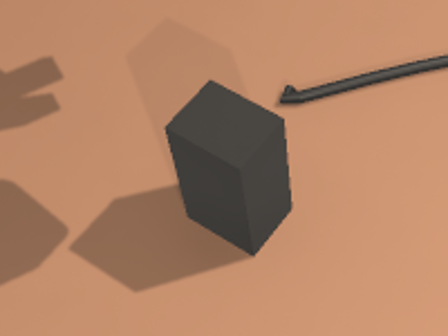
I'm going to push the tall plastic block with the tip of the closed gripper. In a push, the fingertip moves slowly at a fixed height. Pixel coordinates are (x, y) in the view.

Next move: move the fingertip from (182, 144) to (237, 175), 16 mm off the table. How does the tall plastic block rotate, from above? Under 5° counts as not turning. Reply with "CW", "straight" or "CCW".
CW
